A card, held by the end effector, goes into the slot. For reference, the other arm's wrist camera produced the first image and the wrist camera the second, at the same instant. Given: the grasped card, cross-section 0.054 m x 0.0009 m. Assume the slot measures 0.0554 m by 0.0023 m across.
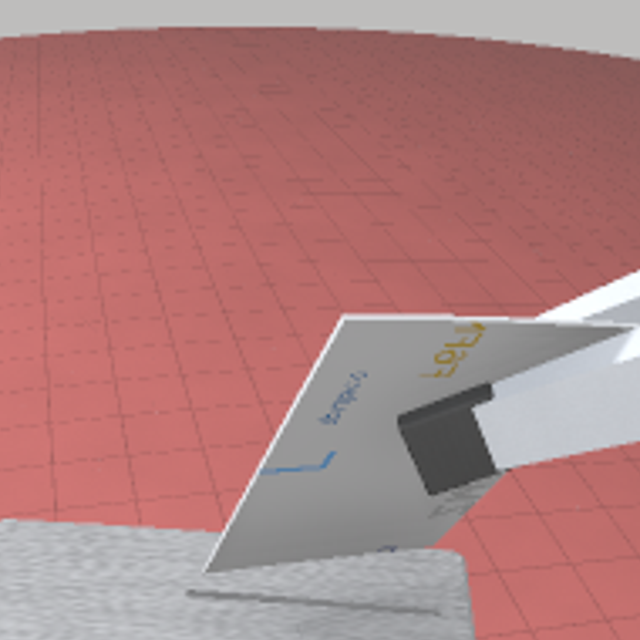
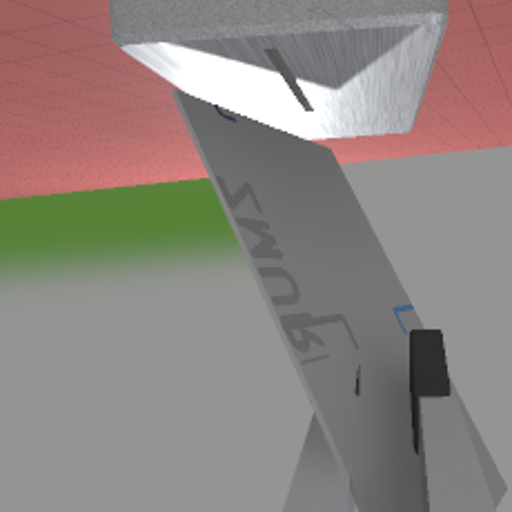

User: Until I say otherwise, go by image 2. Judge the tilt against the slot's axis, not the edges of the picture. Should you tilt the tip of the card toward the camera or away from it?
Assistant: toward
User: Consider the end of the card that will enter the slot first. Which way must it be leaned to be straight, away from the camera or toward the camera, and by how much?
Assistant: Toward the camera, 19°
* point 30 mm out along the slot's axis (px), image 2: (305,231)
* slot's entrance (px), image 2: (294,86)
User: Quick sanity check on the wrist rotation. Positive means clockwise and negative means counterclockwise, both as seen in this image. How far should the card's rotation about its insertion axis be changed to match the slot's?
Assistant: 22°
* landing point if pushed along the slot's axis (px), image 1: (319,584)
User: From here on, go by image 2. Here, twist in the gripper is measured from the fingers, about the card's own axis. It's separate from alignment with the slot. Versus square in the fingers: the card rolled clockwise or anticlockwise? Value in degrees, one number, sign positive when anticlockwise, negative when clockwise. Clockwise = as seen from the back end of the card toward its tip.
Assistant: +26
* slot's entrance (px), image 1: (313,602)
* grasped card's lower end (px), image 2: (266,125)
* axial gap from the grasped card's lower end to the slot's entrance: 7.8 mm
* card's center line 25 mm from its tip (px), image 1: (363,506)
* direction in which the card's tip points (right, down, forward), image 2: [-0.46, -0.85, 0.27]
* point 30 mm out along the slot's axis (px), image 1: (324,491)
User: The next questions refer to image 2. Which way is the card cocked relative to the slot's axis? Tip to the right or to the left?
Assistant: left
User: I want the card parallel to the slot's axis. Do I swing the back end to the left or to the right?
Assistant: left
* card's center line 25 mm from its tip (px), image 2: (318,230)
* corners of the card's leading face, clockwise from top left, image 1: (209,569), (425,544), (426,548), (210,573)
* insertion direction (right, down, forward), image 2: [-0.08, -1.00, 0.02]
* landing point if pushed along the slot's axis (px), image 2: (263,87)
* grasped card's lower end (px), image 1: (322,558)
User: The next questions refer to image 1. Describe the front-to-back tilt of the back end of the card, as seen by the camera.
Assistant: Leaning toward the camera
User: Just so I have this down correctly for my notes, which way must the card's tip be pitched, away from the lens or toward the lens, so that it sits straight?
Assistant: Toward
